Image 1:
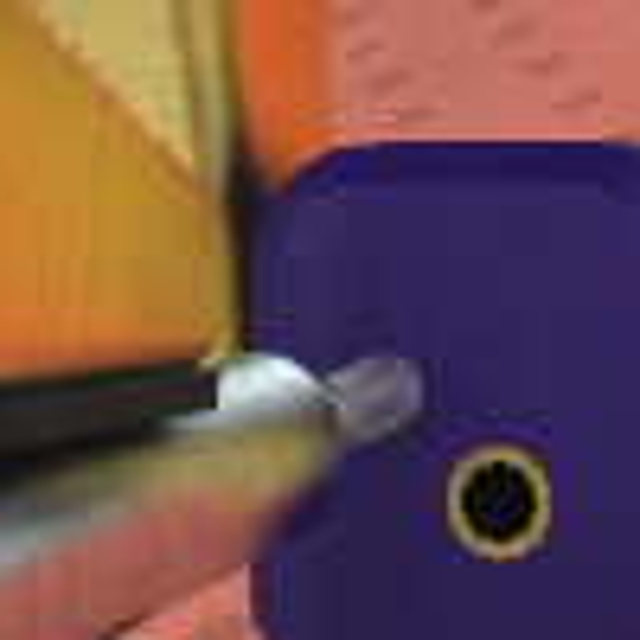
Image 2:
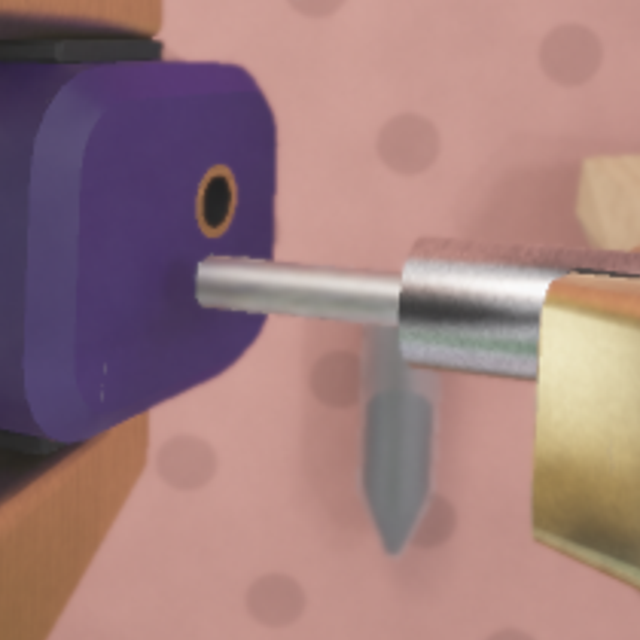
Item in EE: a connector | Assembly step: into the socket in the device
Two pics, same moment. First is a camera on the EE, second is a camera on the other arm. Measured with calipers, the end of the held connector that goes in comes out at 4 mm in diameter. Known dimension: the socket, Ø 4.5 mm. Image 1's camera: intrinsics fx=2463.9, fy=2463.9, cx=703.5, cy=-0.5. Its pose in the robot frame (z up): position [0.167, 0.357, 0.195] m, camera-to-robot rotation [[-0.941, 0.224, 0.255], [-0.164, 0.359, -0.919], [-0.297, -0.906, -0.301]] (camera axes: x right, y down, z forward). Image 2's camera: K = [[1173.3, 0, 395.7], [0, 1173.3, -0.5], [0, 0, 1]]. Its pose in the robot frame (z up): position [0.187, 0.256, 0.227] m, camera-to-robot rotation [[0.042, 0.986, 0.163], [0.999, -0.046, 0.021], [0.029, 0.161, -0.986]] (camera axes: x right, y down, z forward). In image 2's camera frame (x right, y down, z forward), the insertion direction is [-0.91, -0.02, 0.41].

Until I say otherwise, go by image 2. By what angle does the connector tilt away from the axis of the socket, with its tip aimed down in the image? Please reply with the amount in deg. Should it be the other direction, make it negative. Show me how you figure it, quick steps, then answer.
Tip at (201, 280)
20 mm back along its center line: (445, 303)
If it were straight, that would be at (437, 312)
The difference has a component of 9.2 px up in the image
At about 14.29 px/mm, that's 9.2 / 14.29 = 0.6 mm
Its tail end leans asin(0.6 / 20) = 2° that way, so its tip points down in the image
=> +2
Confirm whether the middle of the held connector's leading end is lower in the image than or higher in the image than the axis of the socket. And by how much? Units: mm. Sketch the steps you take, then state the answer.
Tip at (201, 280), socket at (216, 201)
Gap along the axis ≈ 3.0 mm
Pushed straight in, it lands at (169, 276)
Its miss has a component of 79.9 px down in the image
Scale that way ≈ 12.47 px/mm
Offset = 79.9 / 12.47 = 6.4 mm
=> 6.4 mm lower
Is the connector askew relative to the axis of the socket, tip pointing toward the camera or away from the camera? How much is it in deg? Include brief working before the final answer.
If it were straight, the connector would be seen about 58° from end-on
It's seen about 62° from end-on
Its tail end leans 62 - 58 = 4° away from the camera, so its tip points toward the camera
=> 4° toward
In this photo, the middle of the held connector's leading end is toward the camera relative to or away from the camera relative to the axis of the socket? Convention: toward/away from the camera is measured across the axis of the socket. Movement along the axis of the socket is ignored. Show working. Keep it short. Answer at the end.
Image 2: tip at (201, 280), socket at (216, 201)
Image 1: tip at (392, 388), socket at (499, 502)
Let g be the gap along the axis, d the offset away from image 2's camera, and s the offset downward in image 2
s ≈ 6.4 mm
In image 2 it looks -0.4 mm out along the axis: 0.85 g + 0.53 d - 0.02 s = -0.4
In image 1 it looks -7.8 mm across the axis (down is positive): 0.85 d - 0.53 s = -7.8
Solving: g = 2.9 mm, d = -5.2 mm
=> Toward
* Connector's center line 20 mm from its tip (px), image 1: (235, 458)
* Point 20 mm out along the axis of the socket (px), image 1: (354, 553)
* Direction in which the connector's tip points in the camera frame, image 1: [0.25, -0.01, 0.97]
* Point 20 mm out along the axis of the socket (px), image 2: (434, 223)
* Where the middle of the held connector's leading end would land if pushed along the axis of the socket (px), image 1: (413, 384)
